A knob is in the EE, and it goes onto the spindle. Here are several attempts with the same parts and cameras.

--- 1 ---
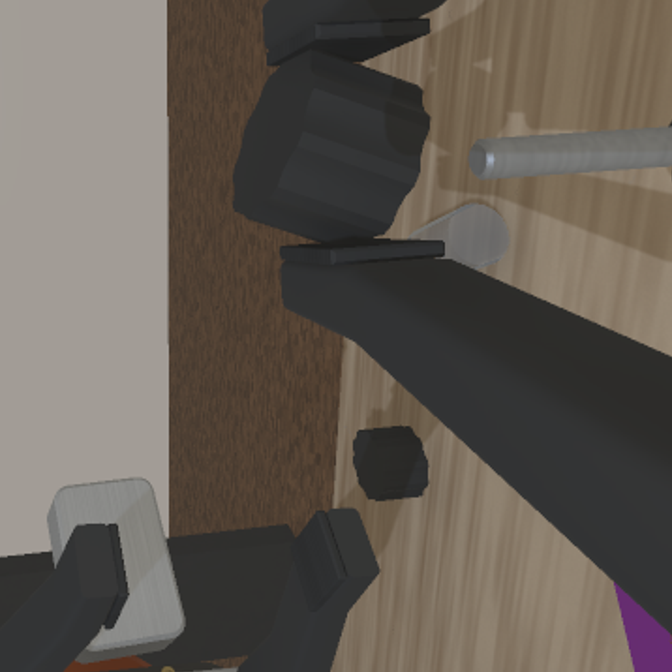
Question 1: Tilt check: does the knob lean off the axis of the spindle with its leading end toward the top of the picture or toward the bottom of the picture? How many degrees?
21.6° down
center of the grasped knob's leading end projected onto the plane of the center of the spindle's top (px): (451, 163)
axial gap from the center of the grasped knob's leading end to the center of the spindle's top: 11.6 mm

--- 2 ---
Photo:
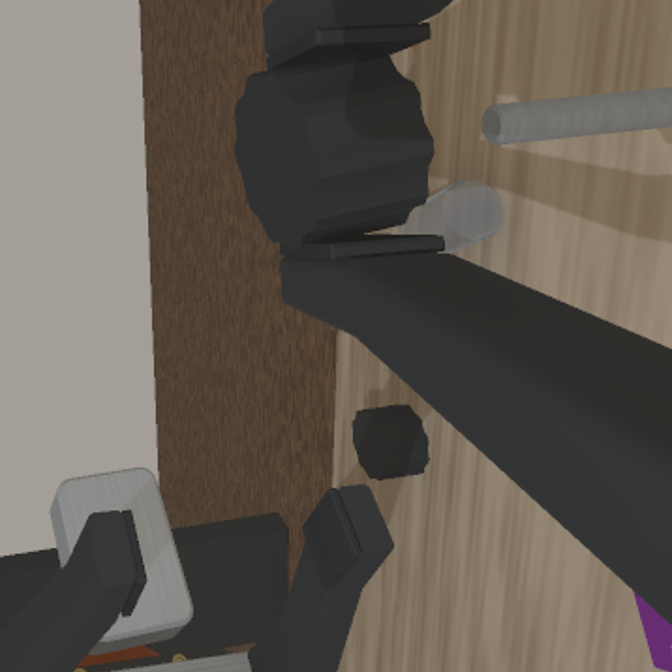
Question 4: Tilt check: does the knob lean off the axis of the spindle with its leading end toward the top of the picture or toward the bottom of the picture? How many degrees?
5.7° up
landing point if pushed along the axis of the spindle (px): (459, 131)
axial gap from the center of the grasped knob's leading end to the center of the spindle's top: 12.9 mm

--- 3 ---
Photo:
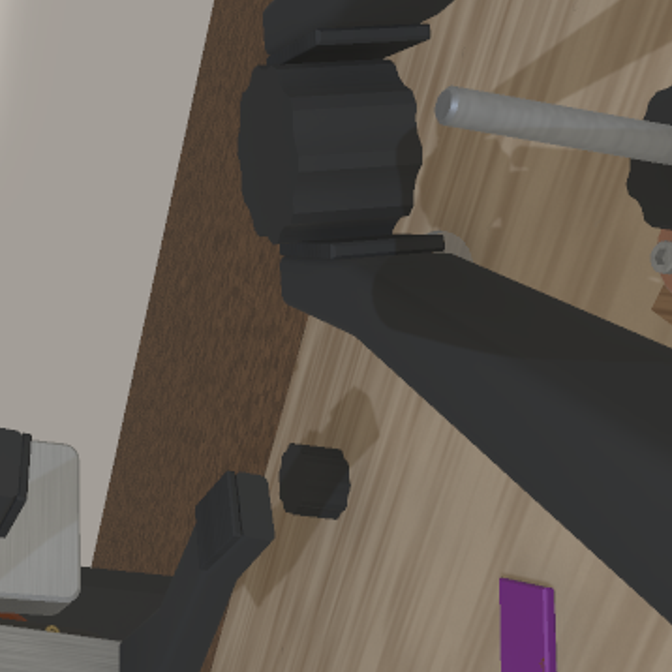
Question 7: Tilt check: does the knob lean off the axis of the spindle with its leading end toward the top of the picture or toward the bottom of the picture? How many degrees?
12.6° up
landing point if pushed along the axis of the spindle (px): (428, 156)
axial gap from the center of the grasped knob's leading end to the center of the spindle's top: 8.0 mm

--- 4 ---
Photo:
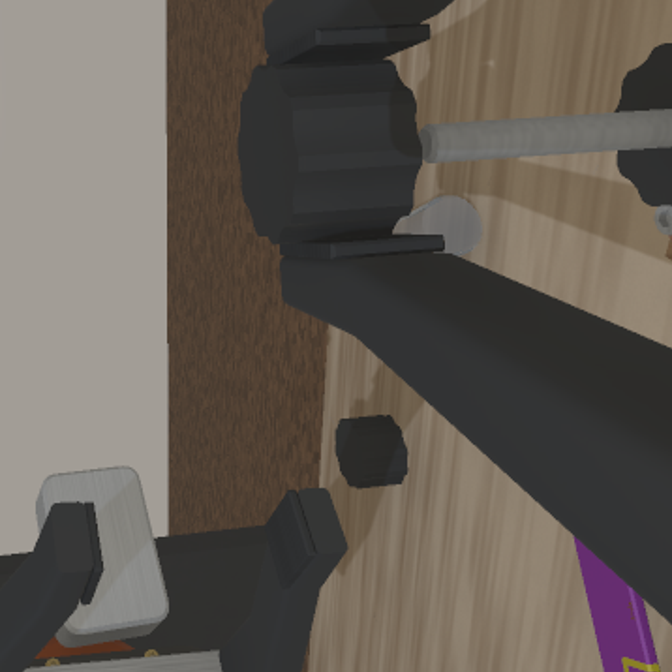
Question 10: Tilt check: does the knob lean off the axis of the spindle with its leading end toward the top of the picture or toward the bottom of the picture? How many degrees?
0.0°
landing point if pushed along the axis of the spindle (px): (424, 144)
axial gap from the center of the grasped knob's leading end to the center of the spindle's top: 7.3 mm

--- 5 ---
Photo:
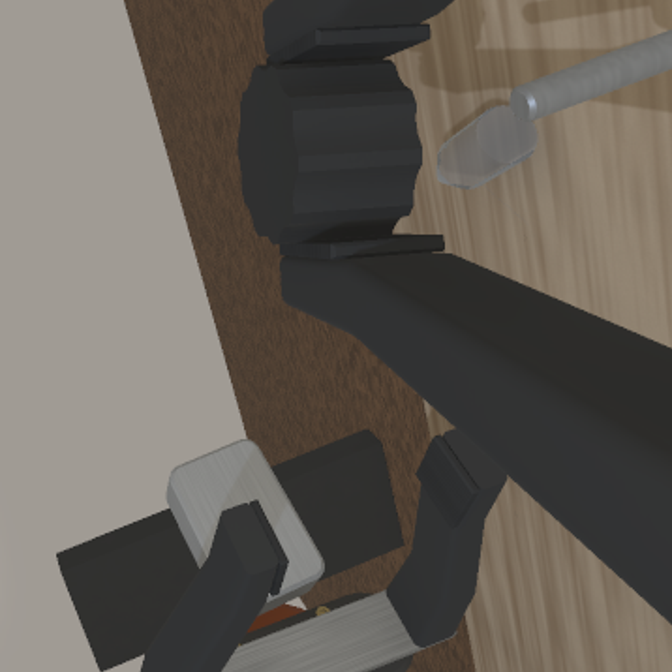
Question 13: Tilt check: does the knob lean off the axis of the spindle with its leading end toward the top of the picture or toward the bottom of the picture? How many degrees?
15.7° down
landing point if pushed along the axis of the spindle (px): (525, 92)
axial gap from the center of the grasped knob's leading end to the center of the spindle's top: 24.4 mm
